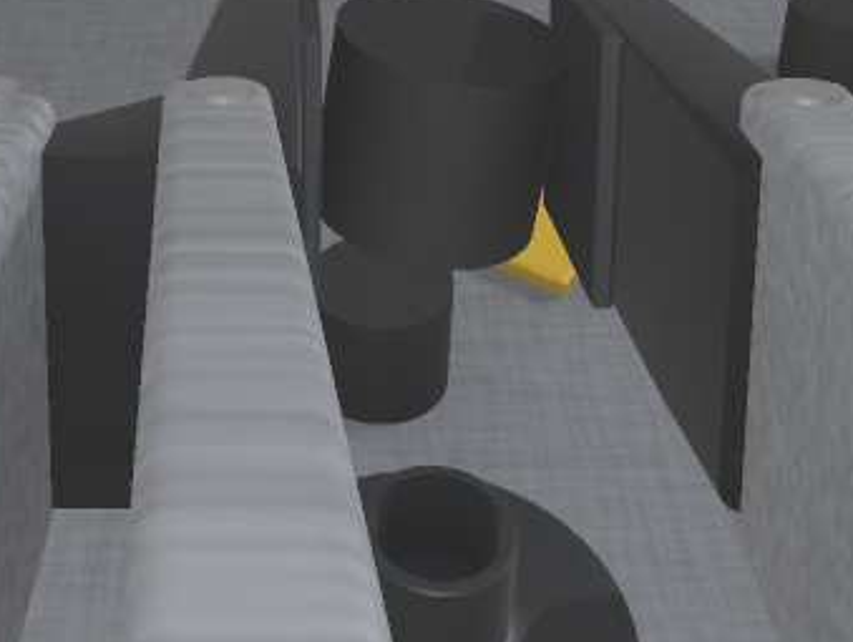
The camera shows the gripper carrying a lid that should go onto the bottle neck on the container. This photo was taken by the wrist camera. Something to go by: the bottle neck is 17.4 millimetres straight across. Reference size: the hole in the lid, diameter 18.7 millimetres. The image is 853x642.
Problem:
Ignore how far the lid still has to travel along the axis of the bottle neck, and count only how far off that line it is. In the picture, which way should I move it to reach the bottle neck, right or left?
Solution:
right

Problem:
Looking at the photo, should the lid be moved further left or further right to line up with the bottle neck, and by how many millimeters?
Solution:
Further right, 4 mm

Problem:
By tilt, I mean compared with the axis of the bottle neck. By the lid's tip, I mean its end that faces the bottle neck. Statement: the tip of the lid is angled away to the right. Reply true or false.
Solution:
false

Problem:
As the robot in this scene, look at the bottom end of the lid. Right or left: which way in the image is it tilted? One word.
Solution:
left

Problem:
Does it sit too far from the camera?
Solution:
Yes.

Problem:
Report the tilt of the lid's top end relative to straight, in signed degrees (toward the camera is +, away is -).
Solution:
-7°

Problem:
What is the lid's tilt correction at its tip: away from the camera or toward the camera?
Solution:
The tip needs 7° away from the camera.

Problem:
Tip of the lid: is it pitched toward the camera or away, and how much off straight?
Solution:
Toward, 7°
